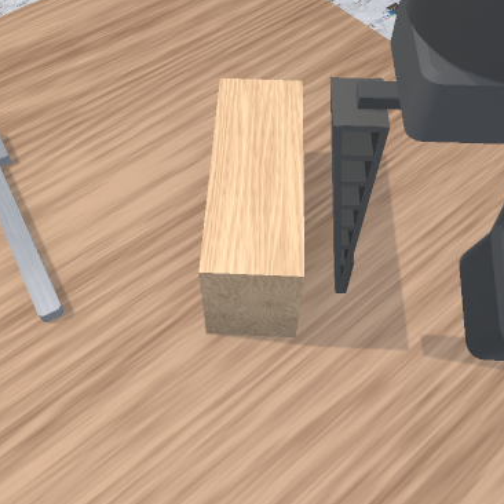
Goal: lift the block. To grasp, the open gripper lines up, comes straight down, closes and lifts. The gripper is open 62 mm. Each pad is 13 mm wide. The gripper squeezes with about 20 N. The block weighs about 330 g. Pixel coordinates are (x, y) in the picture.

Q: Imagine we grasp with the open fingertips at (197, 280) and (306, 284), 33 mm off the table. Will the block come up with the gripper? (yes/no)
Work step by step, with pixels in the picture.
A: Way in: clear.
The fingers overlap it by 38 mm from their tips.
Width at the pads: 52 mm
Once gripped, the pads press on it head-on.
Weight: about 330 g
Center of mass: (256, 202), 56 mm horizontally from the middle of where it's gripped
The pads can hold that.
Answer: yes
